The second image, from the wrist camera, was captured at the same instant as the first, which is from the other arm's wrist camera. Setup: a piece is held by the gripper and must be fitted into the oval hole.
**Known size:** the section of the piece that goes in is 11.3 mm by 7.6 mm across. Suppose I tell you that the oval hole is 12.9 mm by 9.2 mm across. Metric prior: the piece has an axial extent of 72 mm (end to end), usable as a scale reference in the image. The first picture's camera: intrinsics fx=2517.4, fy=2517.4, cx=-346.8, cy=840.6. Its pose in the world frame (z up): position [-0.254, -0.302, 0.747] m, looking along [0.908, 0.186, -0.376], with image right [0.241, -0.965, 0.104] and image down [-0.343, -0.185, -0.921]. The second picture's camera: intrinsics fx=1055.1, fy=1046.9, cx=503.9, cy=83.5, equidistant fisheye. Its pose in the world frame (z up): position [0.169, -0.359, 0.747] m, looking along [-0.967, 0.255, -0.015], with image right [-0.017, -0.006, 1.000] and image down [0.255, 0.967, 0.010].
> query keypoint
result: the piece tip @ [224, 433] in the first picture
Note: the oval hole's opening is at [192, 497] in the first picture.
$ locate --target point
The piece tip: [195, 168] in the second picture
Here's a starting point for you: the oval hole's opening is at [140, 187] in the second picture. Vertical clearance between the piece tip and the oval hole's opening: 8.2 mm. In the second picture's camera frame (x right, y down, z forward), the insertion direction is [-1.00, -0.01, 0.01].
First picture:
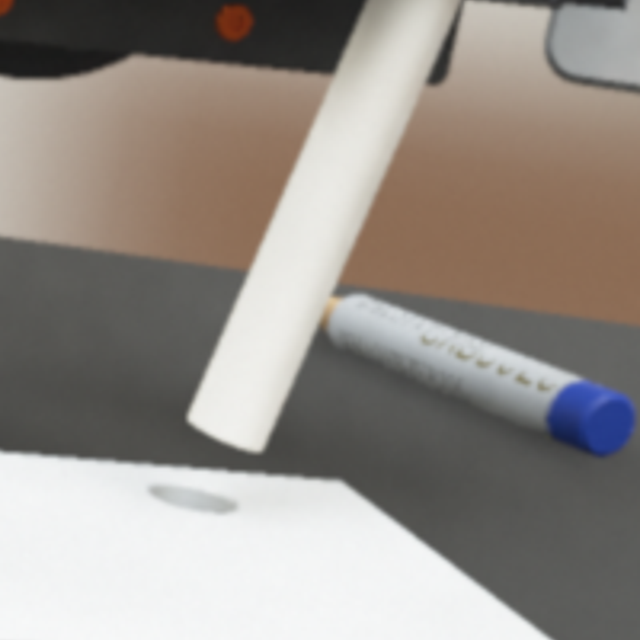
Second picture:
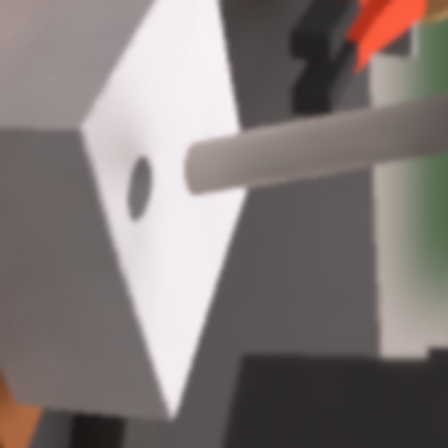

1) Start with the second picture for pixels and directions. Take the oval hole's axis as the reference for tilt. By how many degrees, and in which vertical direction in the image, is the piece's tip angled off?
10° down
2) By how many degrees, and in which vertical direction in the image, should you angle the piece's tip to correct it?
10° up
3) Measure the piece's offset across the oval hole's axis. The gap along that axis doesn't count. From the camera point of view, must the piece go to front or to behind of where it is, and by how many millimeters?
To front, 3.7 mm
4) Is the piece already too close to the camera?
No
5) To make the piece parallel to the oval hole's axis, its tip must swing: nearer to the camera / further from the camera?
nearer
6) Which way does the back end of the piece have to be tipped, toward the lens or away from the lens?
Away from the lens
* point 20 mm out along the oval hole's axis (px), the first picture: [228, 310]
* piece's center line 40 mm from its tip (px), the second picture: [429, 125]
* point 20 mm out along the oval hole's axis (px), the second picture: [258, 191]
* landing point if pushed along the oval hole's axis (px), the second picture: [149, 167]
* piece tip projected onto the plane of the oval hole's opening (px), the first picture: [209, 510]
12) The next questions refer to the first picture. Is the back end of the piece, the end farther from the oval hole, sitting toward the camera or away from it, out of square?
Away from it
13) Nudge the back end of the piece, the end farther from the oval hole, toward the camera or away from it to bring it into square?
Toward the camera
